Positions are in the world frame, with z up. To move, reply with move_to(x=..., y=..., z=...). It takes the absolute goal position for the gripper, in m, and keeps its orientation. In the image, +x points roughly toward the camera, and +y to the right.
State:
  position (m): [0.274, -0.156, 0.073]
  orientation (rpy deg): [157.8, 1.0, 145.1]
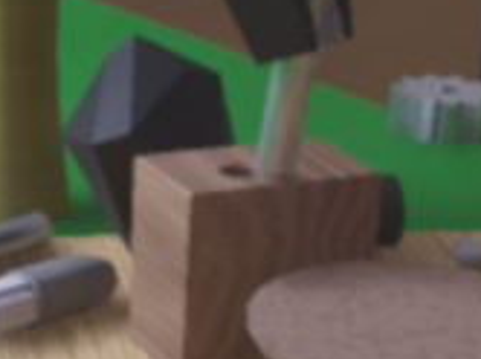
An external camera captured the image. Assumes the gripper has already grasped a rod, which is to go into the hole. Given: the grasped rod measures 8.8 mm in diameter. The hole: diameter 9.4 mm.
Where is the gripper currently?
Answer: [0.274, -0.156, 0.073]
